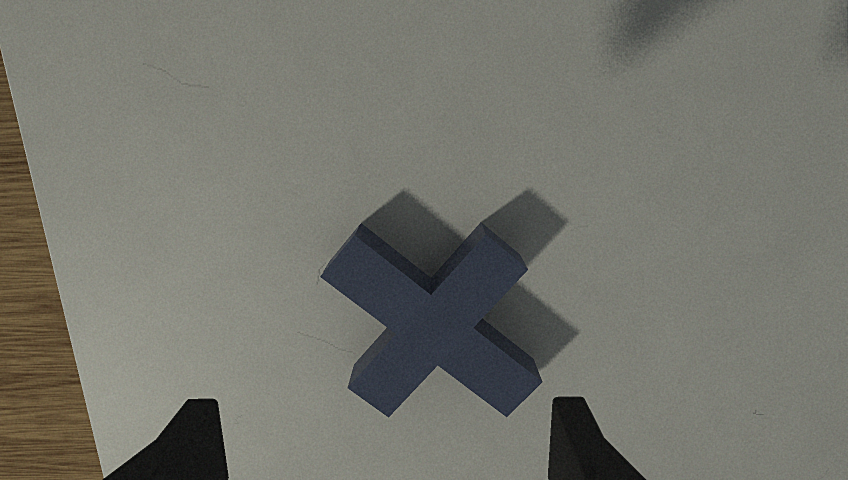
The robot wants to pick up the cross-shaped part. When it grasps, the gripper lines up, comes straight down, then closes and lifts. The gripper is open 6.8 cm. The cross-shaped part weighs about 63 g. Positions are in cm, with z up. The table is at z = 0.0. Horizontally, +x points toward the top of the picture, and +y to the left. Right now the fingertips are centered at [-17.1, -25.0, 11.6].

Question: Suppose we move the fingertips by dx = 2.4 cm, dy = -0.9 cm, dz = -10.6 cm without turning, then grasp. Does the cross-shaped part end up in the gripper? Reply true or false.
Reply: false

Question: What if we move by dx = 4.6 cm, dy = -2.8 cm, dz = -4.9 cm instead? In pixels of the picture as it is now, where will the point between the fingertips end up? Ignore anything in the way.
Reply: [498, 180]

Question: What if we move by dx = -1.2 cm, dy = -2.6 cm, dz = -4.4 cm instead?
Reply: [486, 379]

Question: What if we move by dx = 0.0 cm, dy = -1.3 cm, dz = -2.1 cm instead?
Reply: [445, 384]

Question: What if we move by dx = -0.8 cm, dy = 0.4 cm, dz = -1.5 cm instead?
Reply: [376, 426]
